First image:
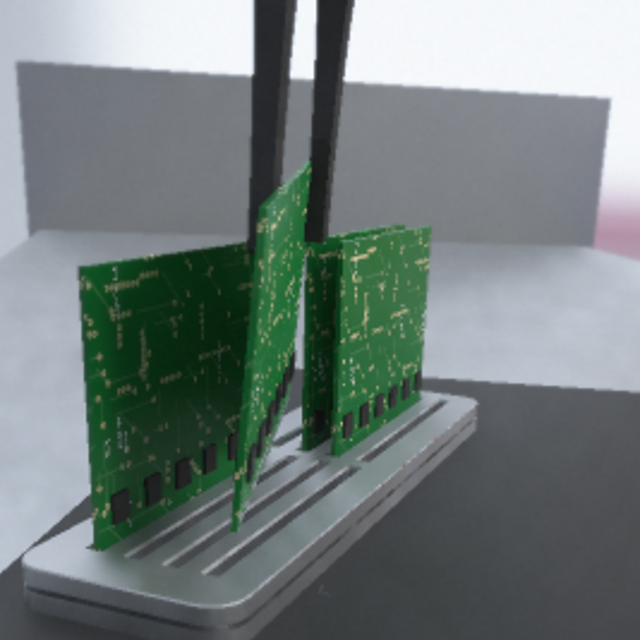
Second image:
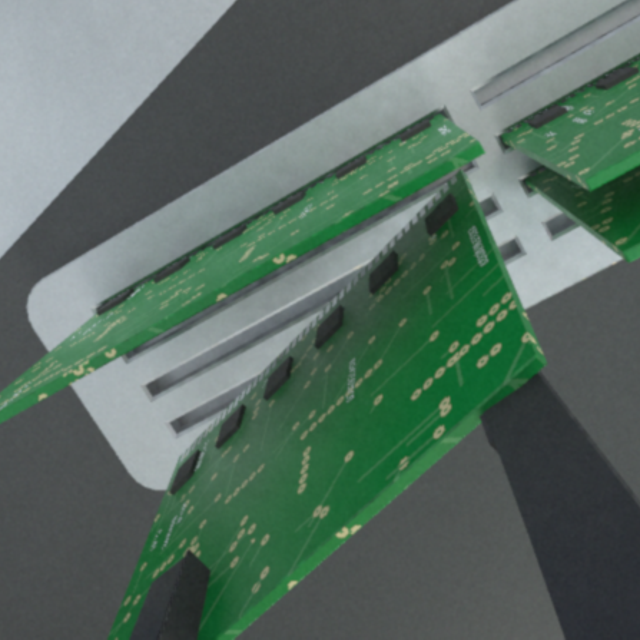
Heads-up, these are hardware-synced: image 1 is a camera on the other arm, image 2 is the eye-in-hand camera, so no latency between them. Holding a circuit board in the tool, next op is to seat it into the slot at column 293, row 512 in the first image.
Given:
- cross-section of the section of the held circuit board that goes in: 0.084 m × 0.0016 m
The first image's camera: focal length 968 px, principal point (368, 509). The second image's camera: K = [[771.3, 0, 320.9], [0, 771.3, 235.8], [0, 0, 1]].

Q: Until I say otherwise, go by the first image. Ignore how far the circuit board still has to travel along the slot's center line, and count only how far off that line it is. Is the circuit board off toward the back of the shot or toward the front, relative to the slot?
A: Toward the back
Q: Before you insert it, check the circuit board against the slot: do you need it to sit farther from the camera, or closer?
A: Closer
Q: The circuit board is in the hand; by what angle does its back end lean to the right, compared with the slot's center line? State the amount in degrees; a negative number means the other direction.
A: 5
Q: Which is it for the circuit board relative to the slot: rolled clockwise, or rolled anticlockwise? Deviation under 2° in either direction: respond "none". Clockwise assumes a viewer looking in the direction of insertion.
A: anticlockwise
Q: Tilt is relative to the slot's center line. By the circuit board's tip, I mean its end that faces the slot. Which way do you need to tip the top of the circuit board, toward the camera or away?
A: away
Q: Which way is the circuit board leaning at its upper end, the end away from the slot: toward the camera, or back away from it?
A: Toward the camera
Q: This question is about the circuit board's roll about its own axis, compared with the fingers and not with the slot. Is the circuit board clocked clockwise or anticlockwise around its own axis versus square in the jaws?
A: anticlockwise
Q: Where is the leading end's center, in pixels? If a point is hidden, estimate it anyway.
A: (263, 458)
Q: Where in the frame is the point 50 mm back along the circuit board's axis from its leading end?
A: (283, 264)
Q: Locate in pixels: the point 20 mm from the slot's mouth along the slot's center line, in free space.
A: (295, 438)
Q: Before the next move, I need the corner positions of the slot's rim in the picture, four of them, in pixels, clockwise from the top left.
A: (205, 571), (349, 466), (359, 467), (218, 574)
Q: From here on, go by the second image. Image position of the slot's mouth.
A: (337, 342)
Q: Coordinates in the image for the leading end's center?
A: (311, 326)
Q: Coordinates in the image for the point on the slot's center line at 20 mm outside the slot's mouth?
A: (331, 377)
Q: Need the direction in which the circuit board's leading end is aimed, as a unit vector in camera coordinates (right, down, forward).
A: [0.07, -0.34, 0.94]
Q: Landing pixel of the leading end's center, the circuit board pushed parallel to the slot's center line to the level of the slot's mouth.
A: (317, 306)
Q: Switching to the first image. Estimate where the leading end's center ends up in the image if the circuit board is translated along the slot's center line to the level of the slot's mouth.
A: (263, 506)
